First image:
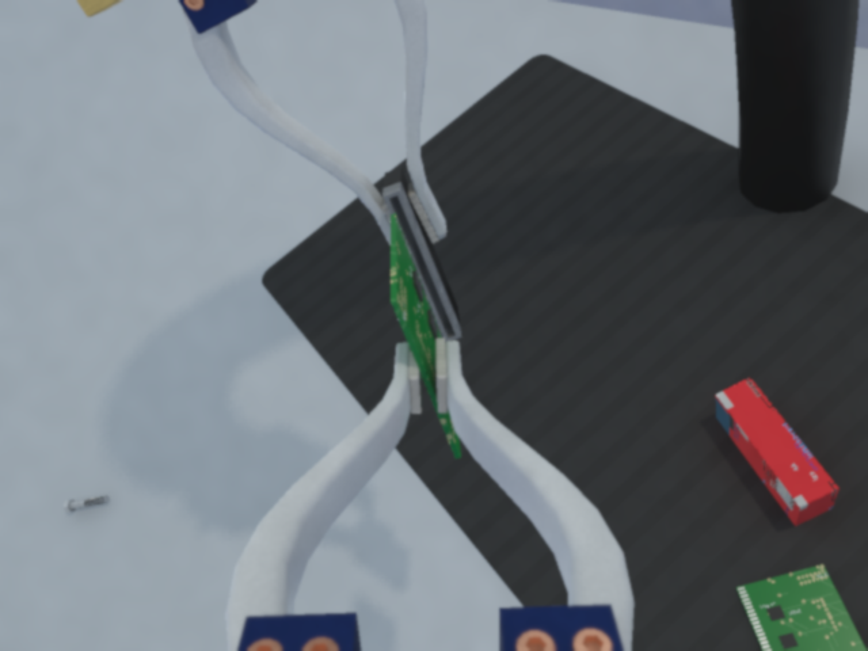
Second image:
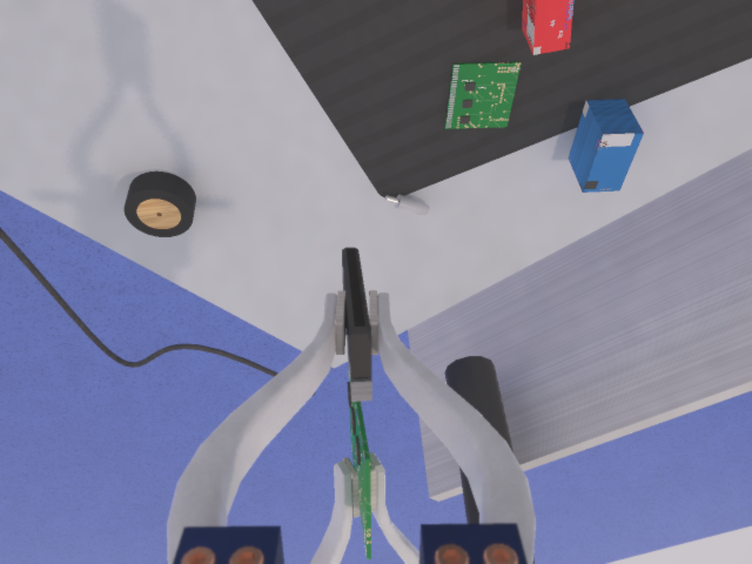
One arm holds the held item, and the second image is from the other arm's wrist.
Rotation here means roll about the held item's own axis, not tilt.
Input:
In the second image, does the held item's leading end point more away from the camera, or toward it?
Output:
Toward
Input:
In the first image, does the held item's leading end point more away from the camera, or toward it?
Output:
Away
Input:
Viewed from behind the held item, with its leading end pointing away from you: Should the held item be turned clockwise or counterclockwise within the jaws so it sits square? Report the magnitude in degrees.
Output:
Clockwise, 15°
